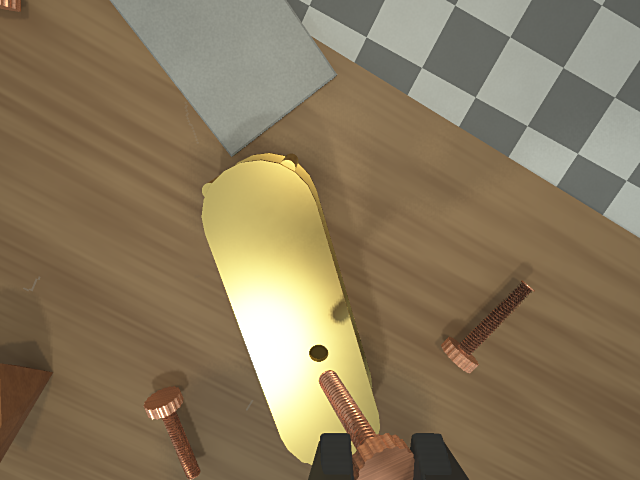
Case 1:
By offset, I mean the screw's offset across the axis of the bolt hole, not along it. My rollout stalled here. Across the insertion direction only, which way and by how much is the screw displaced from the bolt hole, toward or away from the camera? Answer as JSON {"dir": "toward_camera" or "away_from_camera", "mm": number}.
{"dir": "toward_camera", "mm": 2.6}
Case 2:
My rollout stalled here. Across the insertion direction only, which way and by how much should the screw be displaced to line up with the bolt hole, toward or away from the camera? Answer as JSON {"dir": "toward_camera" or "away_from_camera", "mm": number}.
{"dir": "away_from_camera", "mm": 2.6}
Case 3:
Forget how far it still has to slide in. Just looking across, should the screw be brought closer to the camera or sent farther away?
farther away
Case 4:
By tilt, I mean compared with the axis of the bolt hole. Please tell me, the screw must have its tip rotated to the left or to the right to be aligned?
To the right.
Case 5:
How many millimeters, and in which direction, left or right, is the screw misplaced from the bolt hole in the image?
2.7 mm, right
